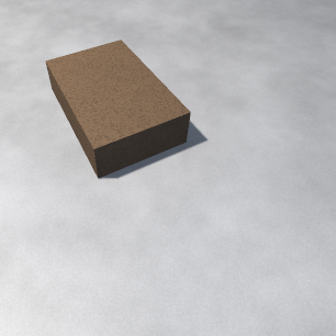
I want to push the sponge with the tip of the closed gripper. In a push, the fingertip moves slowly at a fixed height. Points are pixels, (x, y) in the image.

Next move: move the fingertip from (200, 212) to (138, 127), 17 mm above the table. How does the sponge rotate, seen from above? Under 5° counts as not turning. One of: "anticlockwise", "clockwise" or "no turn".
no turn
